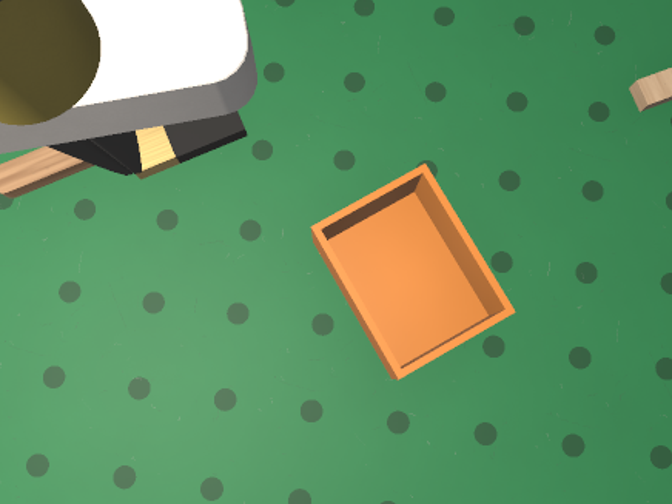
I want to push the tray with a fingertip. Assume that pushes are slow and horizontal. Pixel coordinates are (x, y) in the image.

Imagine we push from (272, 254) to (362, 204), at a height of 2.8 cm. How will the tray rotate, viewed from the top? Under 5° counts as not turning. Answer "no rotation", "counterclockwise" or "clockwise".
clockwise
